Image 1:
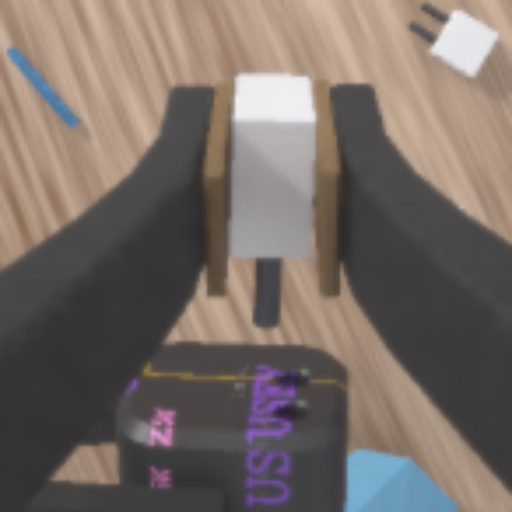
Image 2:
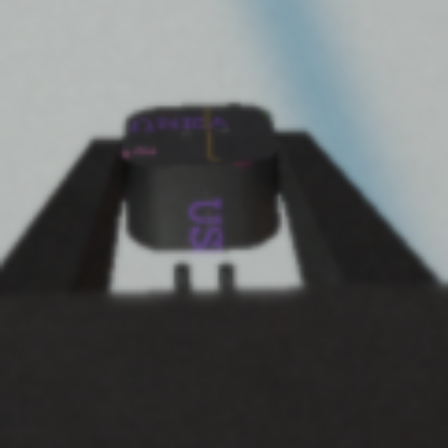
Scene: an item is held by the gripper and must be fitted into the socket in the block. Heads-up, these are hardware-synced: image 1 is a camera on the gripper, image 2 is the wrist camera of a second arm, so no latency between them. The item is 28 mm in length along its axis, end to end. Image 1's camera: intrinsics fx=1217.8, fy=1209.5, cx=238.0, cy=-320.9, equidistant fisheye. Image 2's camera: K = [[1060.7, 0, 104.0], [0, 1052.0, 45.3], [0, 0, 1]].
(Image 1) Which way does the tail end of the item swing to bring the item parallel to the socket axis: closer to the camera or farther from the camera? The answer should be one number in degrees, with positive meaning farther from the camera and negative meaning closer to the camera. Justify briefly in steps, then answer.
If it were straight, the item would be seen about 62° from end-on
It's seen about 62° from end-on
Its tail end leans 62 - 62 = 0°
Final answer: 0
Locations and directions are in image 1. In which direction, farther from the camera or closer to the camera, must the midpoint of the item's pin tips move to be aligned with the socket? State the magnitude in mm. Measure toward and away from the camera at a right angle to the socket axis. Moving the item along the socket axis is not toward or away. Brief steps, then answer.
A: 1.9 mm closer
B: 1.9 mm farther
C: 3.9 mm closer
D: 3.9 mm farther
Image 1: tip at (266, 307), socket at (292, 393)
Image 2: tip at (204, 267), socket at (191, 201)
Let g be the gap along the axis, d the offset away from image 1's camera, and s the offset to the right in image 1
s ≈ -3.1 mm
In image 1 it looks 10.9 mm out along the axis: 0.85 g + 0.52 d + 0.01 s = 10.9
In image 2 it looks 1.7 mm across the axis (right is positive): 1.0 d + 0.06 s = 1.7
Solving: g = 11.7 mm, d = 1.9 mm
Final answer: A
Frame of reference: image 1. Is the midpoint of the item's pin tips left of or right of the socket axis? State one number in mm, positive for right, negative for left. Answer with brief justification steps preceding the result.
Tip at (266, 307), socket at (292, 393)
Gap along the axis ≈ 11.6 mm
Pushed straight in, it lands at (266, 386)
Its miss has a component of 25.5 px left
Scale that way ≈ 8.13 px/mm
Offset = 25.5 / 8.13 = 3.1 mm
Final answer: -3.1
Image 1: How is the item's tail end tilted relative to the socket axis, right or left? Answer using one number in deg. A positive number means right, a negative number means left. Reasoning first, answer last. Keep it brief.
Tip at (266, 307)
20 mm back along its center line: (272, 160)
If it were straight, that would be at (266, 160)
The difference has a component of 6.4 px right
At about 8.58 px/mm, that's 6.4 / 8.58 = 0.7 mm
Its tail end leans asin(0.7 / 20) = 2° that way, so its tip points left
Final answer: +2
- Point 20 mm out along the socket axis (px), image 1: (292, 254)
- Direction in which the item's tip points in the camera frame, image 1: [-0.03, 1.00, -0.03]
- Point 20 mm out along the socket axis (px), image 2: (196, 299)
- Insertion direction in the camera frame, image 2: [-0.07, -0.96, -0.28]
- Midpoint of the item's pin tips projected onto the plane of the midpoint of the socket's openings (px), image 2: (201, 208)
